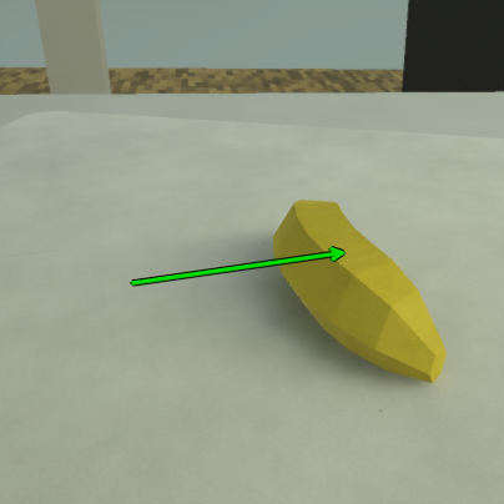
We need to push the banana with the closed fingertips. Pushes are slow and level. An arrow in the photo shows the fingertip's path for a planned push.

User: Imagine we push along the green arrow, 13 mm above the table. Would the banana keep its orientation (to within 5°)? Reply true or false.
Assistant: false
